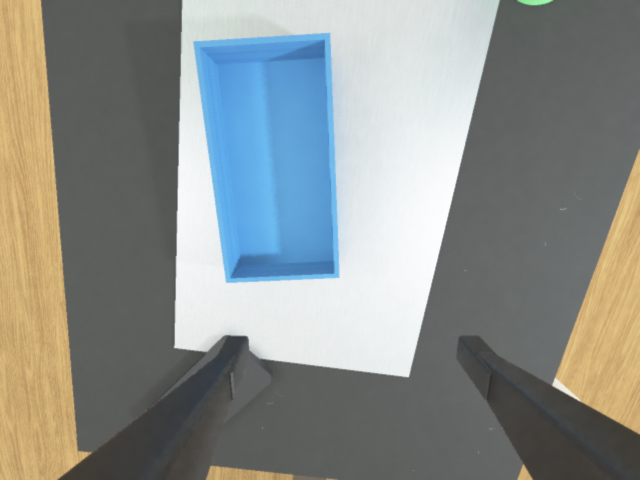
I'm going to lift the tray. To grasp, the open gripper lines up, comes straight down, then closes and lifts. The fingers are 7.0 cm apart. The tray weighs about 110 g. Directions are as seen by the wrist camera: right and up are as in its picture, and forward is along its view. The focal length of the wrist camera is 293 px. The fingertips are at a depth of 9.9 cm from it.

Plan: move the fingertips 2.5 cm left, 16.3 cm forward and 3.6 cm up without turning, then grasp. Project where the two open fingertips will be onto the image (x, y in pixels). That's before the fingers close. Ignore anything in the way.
(264, 240) and (343, 239)

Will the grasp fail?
No.

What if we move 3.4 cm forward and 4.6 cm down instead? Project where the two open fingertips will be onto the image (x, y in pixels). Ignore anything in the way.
(268, 421) and (422, 422)
